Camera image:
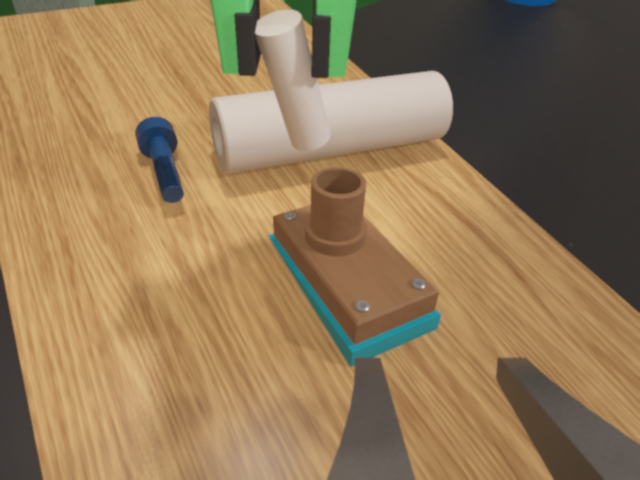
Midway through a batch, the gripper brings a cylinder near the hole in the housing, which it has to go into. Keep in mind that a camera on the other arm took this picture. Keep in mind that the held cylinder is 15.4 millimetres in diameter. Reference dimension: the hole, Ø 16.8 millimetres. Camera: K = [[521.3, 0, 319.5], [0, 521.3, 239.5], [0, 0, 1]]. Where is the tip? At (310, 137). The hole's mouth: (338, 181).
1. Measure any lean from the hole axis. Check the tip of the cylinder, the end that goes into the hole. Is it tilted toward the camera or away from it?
Away from it
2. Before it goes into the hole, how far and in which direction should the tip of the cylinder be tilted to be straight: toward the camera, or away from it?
10.1° toward the camera
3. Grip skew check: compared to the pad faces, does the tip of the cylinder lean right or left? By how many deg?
14.0° right
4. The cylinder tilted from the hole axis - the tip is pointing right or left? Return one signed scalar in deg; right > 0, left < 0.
13.8
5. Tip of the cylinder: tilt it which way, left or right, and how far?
13.8° to the left
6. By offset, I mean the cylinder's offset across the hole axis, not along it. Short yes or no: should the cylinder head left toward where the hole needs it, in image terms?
No
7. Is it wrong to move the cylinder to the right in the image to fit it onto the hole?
No
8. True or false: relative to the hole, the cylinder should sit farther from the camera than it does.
False
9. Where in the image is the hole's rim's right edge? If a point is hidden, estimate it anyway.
(361, 182)
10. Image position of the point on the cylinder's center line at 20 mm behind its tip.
(297, 92)
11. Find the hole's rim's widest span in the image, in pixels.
45
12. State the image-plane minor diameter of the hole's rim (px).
25
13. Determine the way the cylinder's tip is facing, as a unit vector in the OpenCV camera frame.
[0.21, 0.63, 0.74]
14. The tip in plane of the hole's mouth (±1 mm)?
no
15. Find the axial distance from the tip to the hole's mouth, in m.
0.012
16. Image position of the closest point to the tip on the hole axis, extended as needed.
(340, 153)
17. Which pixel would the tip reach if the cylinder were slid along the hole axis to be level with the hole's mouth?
(310, 165)
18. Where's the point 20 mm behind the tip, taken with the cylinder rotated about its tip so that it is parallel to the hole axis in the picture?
(311, 86)
